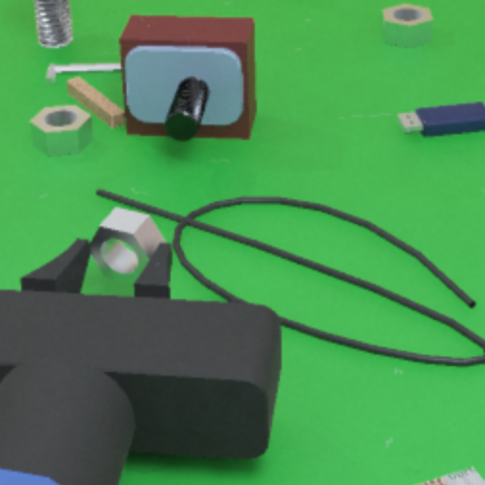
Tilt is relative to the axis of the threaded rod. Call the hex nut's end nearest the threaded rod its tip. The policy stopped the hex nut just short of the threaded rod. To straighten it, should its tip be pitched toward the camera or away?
Its tip should be pitched away from the camera.
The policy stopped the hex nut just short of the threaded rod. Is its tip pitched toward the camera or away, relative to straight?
Its tip is pitched toward the camera.
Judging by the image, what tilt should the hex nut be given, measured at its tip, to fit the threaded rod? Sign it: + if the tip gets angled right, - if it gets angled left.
-15°
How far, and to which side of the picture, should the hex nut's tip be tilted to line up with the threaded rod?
15° to the left
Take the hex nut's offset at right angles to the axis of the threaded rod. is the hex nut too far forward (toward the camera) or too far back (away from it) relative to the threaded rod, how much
too far back, 1.8 mm
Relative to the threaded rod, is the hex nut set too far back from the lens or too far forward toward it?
Too far back from the lens, 1.8 mm.
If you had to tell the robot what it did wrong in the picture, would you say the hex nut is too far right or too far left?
I'd say it's too far left.
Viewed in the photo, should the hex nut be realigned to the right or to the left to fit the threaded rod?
Right
